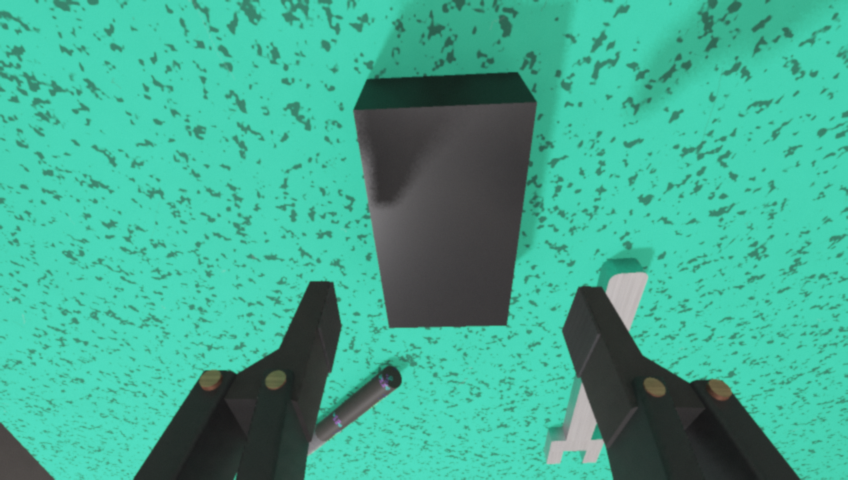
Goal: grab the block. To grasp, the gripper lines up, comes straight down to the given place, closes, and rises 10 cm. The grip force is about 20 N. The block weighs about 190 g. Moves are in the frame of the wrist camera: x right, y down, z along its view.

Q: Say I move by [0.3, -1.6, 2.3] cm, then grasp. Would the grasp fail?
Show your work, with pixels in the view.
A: Open fingertips: [359, 253] and [554, 256]
Their height above the table: 4.3 cm
Way in: clear.
Between the pads: nothing. They close 0.9 cm short of it.
Answer: Yes
